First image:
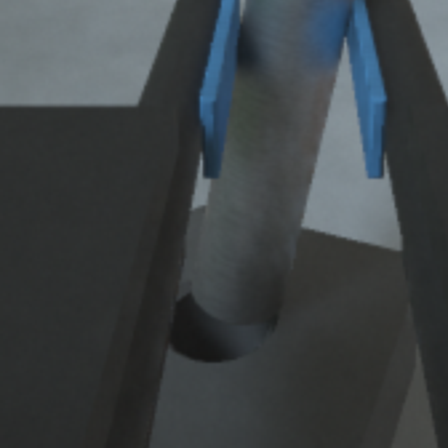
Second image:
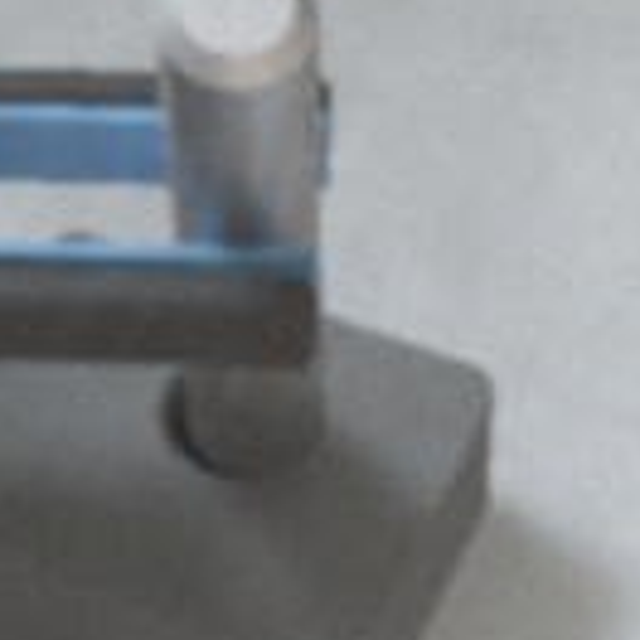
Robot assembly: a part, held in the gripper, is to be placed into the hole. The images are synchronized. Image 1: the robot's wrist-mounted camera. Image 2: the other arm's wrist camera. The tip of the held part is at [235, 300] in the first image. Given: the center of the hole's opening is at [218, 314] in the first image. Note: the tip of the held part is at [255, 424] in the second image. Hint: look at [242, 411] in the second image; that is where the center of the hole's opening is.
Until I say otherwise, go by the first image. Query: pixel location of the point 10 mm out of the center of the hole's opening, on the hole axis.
[215, 257]
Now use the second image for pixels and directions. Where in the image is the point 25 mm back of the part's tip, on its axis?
[250, 310]
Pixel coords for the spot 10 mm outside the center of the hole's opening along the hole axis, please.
[239, 351]
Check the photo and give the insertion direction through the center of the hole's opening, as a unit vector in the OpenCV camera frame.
[0.00, 0.70, 0.72]
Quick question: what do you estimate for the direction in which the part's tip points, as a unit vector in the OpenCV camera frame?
[-0.01, 0.55, 0.84]
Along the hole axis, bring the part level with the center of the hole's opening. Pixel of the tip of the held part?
[255, 431]
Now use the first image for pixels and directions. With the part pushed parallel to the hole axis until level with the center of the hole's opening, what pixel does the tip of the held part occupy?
[235, 306]
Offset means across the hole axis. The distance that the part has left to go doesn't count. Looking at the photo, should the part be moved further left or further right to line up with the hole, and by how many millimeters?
Further left, 3 mm
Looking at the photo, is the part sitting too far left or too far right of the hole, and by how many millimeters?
Too far right, 3 mm
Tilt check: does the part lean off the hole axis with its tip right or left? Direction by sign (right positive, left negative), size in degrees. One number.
-11
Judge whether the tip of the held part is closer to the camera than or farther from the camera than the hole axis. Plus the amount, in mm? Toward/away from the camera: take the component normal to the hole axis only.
1 mm farther
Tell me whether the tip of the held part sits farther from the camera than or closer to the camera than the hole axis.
farther
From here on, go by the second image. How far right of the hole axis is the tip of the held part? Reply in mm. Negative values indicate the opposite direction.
1
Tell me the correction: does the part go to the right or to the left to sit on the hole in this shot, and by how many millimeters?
To the left, 1 millimeter
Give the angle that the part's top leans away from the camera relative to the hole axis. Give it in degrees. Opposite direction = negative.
-11
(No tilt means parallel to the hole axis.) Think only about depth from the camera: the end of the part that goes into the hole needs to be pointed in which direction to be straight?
Toward the camera
